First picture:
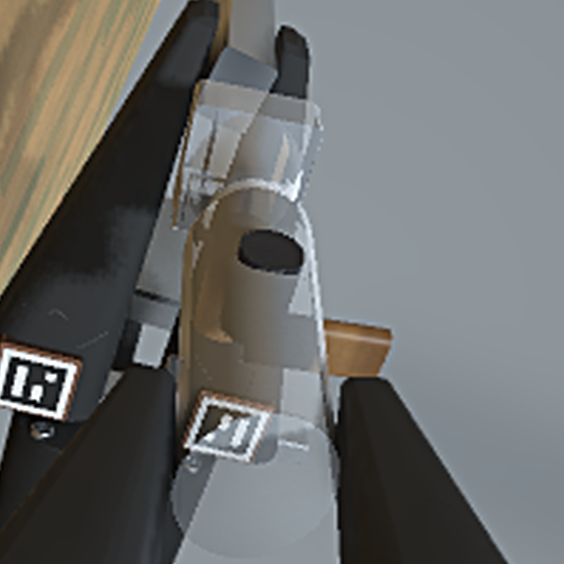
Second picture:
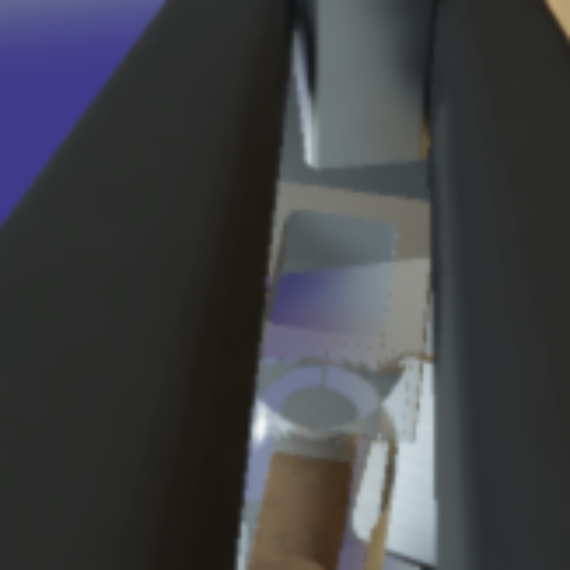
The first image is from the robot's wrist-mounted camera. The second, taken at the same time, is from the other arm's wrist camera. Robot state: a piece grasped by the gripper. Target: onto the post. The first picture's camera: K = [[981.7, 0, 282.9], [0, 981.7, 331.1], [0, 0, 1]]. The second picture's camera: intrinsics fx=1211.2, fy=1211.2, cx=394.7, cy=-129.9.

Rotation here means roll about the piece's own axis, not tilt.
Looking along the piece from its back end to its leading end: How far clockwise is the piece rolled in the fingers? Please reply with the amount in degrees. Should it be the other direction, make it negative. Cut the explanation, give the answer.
+12
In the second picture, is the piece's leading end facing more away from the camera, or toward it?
Toward
